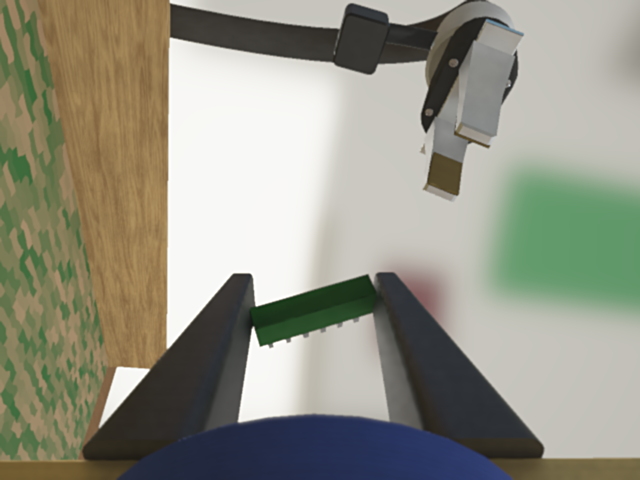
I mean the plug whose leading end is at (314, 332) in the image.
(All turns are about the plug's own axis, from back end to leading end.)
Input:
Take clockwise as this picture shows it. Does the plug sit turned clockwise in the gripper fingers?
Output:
No
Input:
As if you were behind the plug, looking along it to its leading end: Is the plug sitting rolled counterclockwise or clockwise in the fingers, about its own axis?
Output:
Counterclockwise
